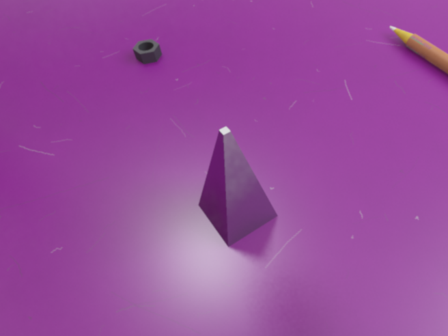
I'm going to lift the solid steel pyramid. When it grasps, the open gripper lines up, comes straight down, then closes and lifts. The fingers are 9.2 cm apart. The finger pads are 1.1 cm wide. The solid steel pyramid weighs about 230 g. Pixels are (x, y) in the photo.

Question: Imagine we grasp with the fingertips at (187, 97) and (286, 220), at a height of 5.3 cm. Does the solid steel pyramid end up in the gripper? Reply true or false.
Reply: true
